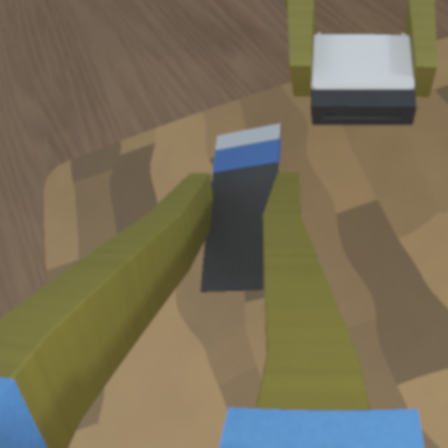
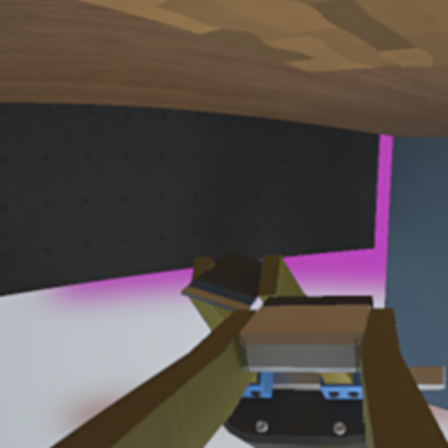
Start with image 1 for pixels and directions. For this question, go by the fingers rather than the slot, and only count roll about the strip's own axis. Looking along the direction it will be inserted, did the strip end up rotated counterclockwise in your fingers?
Yes
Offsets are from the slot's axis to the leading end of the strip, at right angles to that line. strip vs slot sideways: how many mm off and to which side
27.1 mm, left
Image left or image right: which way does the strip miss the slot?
Image left
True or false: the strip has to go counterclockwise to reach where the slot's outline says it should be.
False.
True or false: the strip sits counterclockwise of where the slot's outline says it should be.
True.
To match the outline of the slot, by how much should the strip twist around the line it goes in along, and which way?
Clockwise, 19°.
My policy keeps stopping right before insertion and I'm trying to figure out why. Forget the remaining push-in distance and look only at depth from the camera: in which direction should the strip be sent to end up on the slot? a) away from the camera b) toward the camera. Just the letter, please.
b
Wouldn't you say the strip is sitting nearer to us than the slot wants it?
No
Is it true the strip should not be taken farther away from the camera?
Yes
